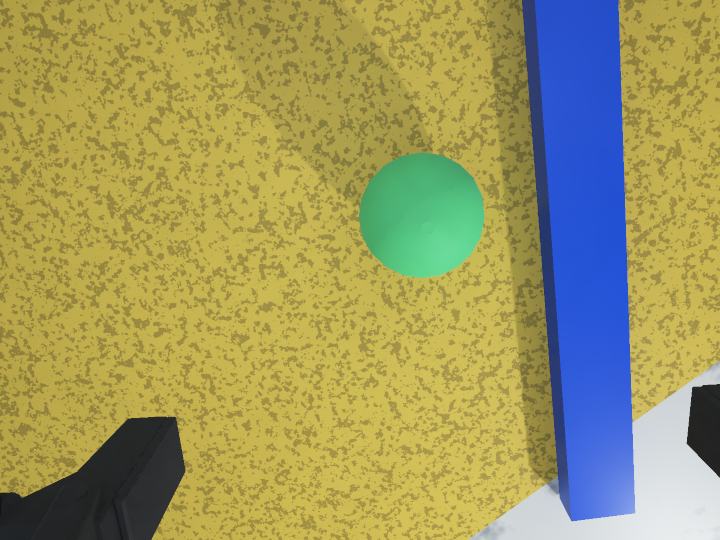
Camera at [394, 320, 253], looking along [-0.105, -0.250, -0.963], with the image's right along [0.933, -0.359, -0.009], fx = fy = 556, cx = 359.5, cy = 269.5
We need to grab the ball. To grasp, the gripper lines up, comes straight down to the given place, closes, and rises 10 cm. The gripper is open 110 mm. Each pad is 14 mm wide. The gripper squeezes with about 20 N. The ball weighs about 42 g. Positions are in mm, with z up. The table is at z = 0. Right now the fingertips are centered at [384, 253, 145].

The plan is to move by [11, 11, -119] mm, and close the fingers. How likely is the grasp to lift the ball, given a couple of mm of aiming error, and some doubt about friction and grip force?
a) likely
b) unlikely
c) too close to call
a

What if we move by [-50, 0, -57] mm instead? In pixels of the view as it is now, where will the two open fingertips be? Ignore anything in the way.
[99, 391] and [435, 372]

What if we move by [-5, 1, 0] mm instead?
[160, 447] and [665, 418]

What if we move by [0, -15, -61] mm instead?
[259, 375] and [593, 355]

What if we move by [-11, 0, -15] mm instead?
[159, 423] and [606, 397]

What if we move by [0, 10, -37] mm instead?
[208, 339] and [605, 315]

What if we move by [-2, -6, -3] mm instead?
[190, 461] and [679, 434]
